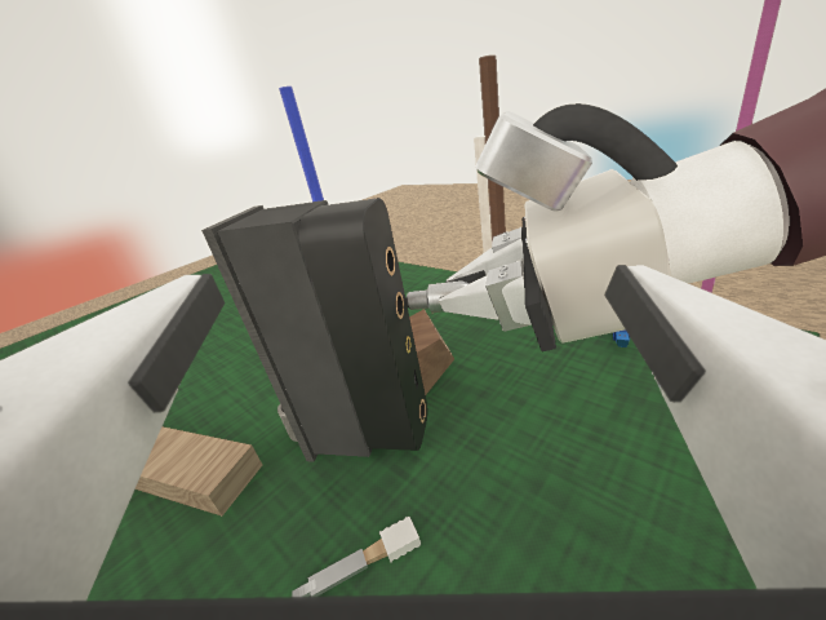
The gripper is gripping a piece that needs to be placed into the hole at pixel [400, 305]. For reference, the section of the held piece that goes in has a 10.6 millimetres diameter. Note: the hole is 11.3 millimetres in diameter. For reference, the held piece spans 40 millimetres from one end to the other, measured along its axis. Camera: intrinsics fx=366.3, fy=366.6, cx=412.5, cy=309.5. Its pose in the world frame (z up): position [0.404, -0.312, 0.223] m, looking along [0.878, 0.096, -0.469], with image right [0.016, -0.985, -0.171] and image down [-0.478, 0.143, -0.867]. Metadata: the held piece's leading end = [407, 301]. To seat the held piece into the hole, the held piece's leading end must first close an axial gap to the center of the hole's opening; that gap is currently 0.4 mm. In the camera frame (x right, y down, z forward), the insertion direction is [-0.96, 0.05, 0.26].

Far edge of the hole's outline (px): [402, 305]
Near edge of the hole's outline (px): [396, 305]
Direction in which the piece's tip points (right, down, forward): [-0.97, 0.10, 0.23]
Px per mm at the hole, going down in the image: 1.8
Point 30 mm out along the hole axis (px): [454, 302]
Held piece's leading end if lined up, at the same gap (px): [400, 305]
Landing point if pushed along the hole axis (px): [407, 301]
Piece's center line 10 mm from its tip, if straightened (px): [424, 300]

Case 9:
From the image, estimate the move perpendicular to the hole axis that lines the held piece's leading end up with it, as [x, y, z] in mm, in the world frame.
[-13.5, 2.6, 4.9]

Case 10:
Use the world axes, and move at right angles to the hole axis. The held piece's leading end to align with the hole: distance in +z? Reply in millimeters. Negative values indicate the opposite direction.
4.9

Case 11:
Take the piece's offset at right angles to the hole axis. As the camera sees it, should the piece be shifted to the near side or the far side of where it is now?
the near side

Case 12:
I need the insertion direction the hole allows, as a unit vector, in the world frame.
[0.19, 0.98, 0.00]
